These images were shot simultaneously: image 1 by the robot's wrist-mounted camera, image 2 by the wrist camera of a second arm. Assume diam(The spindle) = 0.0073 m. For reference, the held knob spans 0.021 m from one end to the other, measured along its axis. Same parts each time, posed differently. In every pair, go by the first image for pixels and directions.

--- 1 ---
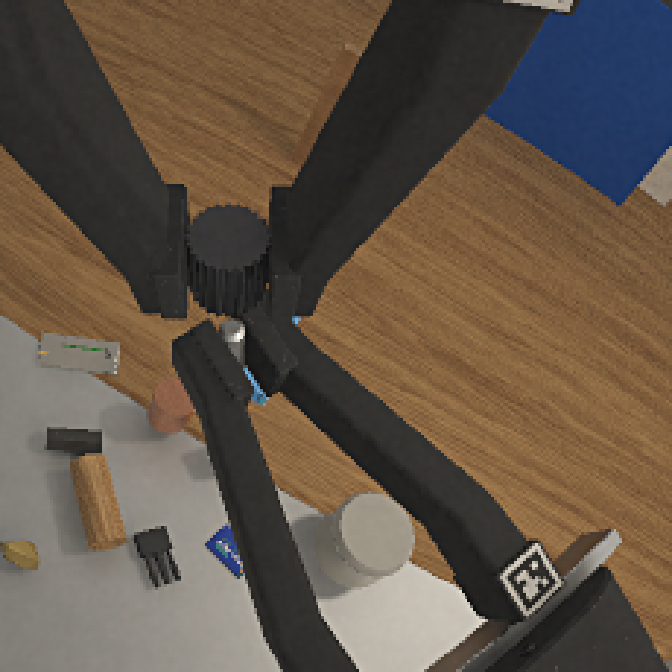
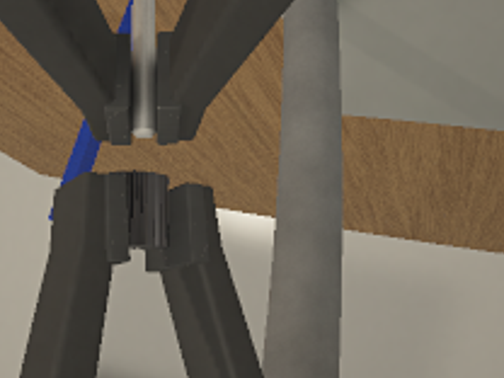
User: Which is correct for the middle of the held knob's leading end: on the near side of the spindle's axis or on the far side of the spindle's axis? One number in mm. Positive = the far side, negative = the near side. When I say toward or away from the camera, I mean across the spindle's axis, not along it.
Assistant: 7
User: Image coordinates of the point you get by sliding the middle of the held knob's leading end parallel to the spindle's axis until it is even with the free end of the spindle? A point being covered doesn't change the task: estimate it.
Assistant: (227, 305)

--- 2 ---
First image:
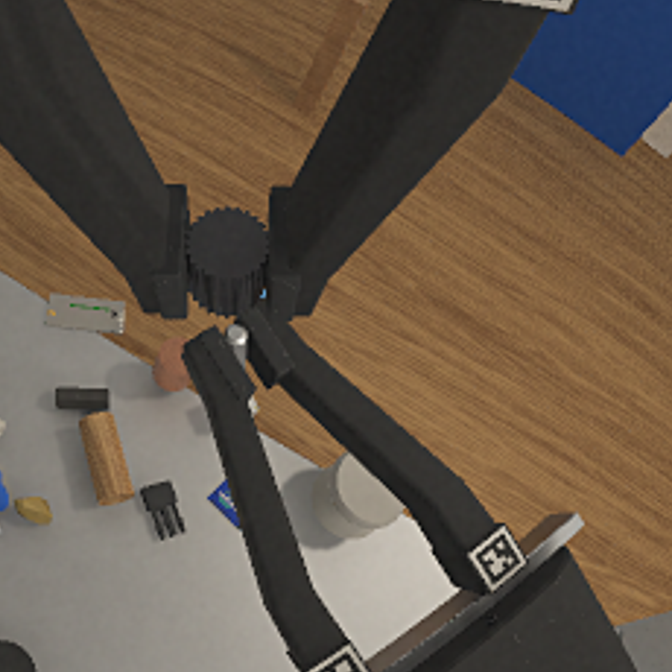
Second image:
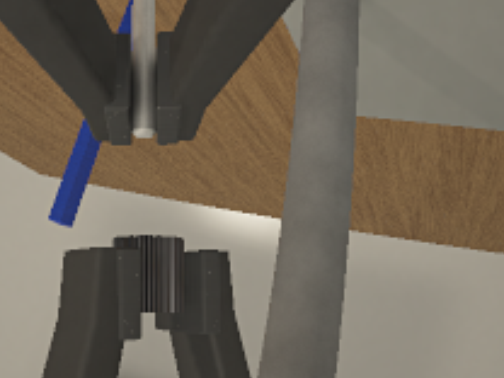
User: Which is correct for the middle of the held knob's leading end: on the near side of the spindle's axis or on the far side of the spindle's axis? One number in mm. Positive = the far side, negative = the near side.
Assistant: 2
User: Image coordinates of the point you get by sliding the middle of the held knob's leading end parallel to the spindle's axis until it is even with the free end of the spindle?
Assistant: (227, 327)

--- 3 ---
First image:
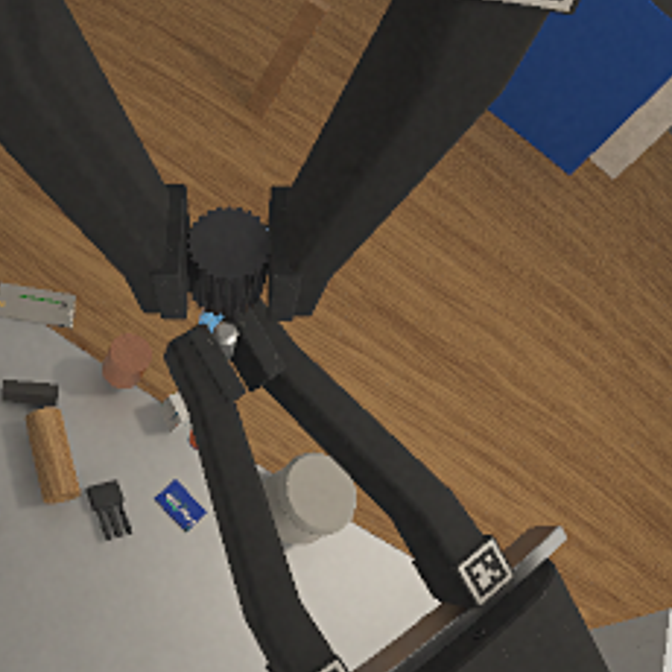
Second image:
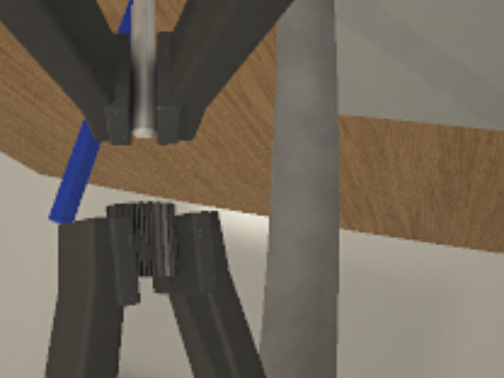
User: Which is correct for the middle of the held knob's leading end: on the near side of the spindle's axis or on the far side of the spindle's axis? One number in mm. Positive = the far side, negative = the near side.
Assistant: 5
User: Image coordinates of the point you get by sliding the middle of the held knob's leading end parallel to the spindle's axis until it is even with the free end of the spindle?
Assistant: (218, 313)

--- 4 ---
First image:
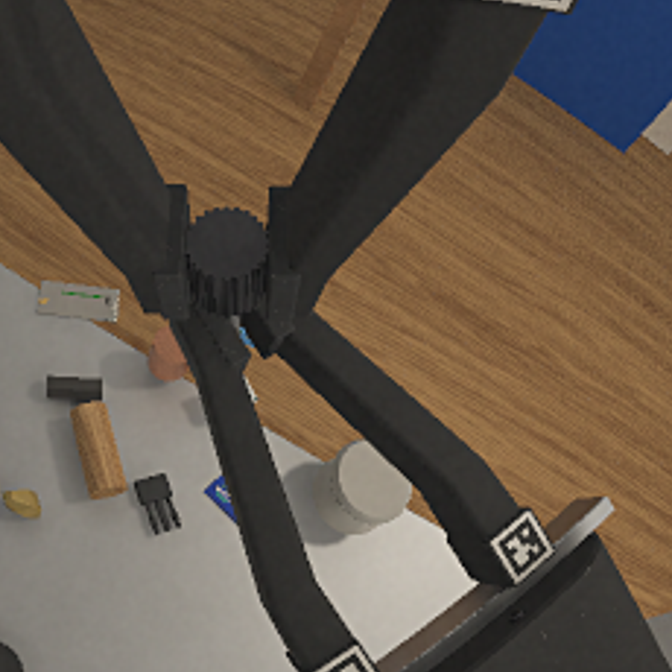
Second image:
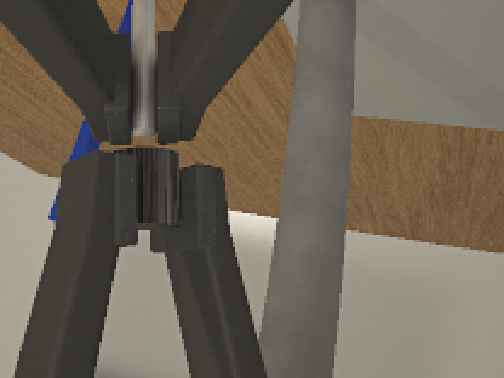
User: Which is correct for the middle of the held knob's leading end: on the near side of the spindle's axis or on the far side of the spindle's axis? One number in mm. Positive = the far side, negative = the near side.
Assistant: 0
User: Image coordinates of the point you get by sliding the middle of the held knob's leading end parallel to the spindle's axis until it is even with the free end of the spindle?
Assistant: (227, 292)

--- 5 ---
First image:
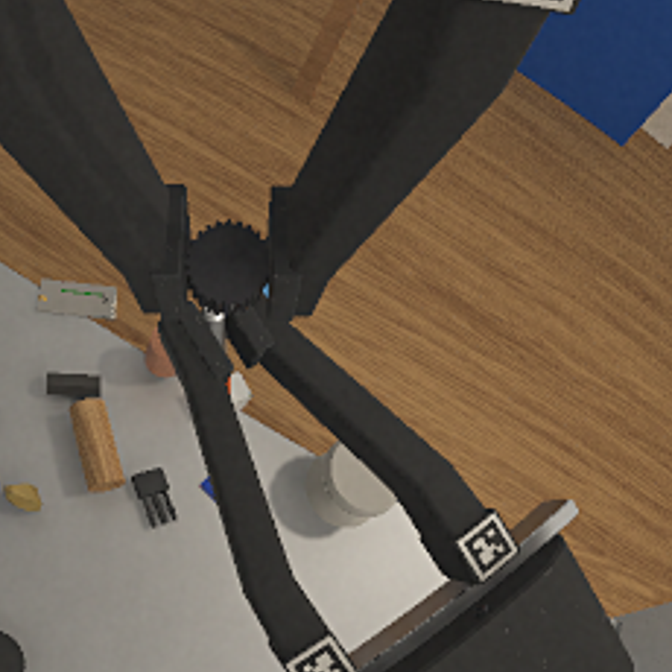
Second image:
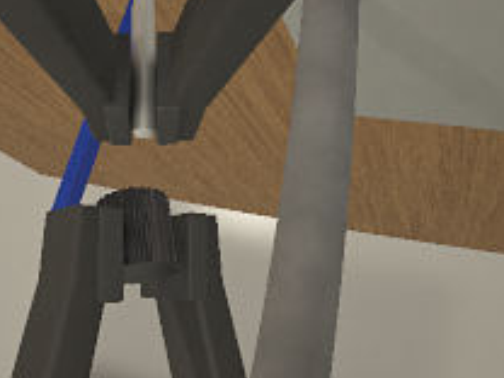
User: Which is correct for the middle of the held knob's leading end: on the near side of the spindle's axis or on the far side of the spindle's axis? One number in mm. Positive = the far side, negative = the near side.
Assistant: -1
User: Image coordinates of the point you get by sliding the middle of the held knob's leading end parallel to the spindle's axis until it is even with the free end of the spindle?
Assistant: (226, 309)

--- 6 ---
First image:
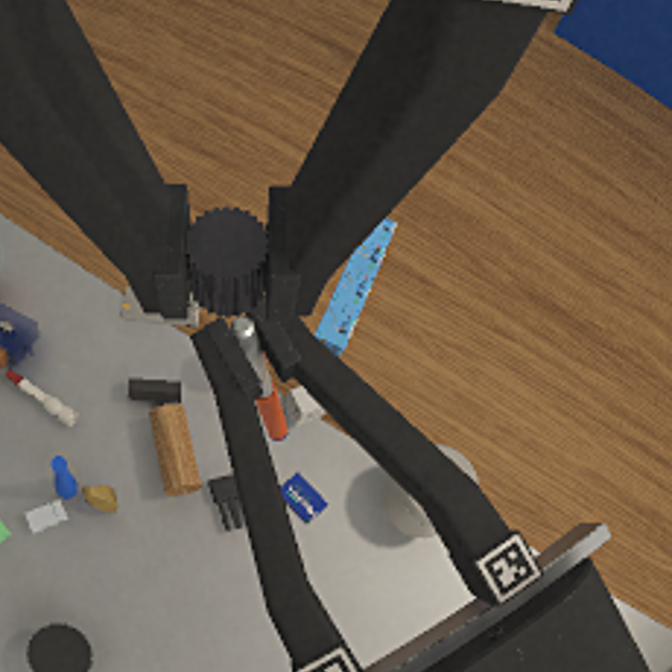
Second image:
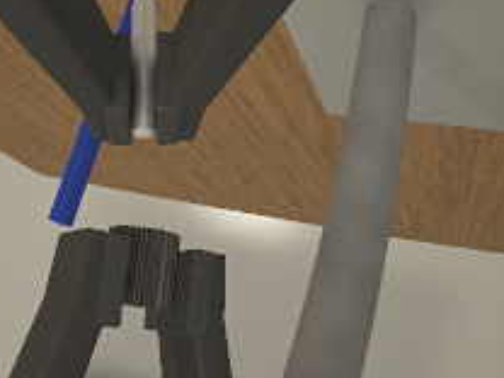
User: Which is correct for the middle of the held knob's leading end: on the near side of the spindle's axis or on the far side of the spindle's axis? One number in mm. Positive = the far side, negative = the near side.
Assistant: 0
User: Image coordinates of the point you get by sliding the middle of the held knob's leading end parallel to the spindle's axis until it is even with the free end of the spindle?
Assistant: (242, 325)
